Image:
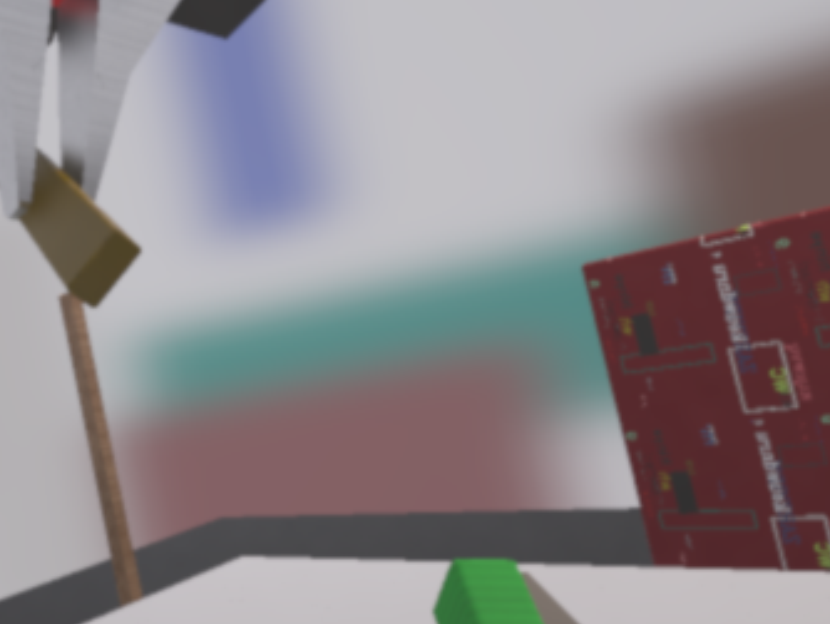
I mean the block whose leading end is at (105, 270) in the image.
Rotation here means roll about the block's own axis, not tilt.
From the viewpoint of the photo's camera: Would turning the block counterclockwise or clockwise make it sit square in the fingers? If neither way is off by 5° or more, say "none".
Counterclockwise
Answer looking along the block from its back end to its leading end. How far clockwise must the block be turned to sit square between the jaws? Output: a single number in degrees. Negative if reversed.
25
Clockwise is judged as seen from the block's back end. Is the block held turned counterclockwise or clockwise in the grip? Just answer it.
Counterclockwise
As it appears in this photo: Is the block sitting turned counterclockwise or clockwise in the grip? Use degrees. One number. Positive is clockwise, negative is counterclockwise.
25
